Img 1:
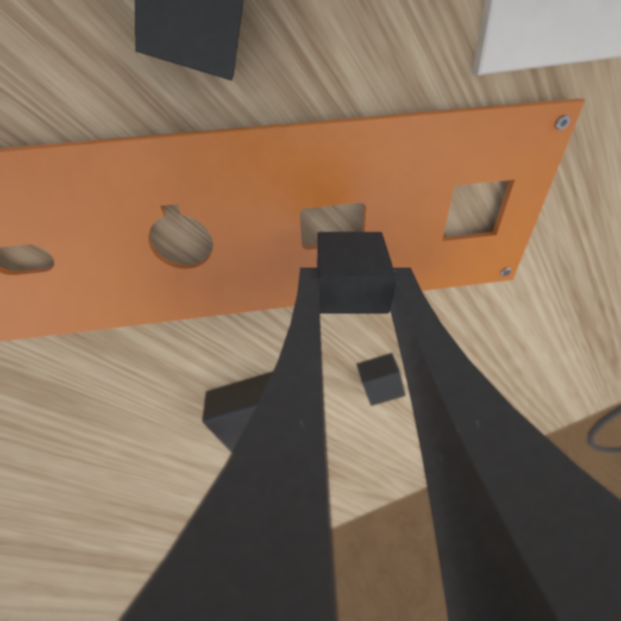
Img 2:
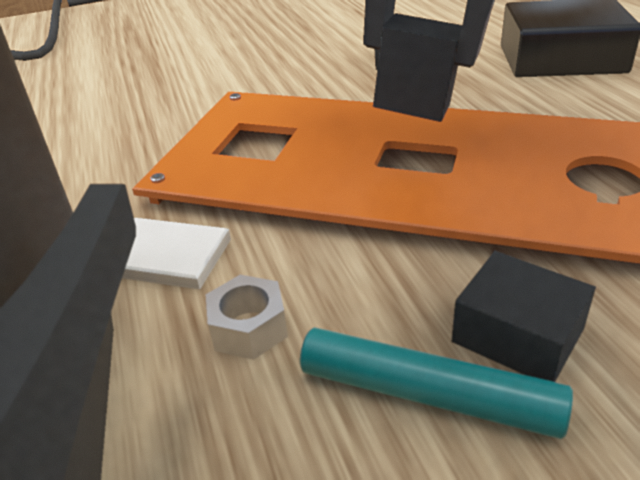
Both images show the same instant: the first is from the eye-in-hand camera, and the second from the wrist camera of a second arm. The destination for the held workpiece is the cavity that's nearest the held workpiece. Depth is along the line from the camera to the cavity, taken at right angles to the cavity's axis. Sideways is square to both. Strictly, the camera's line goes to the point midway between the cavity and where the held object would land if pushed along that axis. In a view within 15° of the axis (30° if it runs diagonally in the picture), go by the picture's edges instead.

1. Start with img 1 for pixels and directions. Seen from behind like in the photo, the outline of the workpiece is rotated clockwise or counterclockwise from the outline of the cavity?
clockwise

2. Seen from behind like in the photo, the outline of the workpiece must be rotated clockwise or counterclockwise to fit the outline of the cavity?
counterclockwise

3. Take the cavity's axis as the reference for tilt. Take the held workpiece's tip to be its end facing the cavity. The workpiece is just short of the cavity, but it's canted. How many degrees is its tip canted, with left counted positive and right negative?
-7°

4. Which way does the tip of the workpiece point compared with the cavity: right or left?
Right
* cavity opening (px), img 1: [333, 227]
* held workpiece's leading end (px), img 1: [348, 249]
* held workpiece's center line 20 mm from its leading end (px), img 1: [355, 292]
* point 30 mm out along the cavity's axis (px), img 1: [353, 278]
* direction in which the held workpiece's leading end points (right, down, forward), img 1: [0.00, -0.66, 0.75]
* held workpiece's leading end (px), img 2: [411, 105]
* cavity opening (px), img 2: [416, 156]
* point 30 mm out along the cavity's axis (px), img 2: [420, 55]
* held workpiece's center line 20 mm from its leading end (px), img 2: [424, 32]
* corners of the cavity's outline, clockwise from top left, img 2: [385, 140], [459, 147], [451, 174], [372, 166]
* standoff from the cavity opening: 16 mm
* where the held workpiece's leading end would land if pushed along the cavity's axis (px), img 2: [410, 156]
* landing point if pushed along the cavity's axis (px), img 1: [338, 225]
